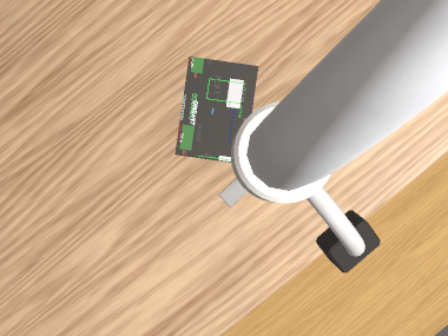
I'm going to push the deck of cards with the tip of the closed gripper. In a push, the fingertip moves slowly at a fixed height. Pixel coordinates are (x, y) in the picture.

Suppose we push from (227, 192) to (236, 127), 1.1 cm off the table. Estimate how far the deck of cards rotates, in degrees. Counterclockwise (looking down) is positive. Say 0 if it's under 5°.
23
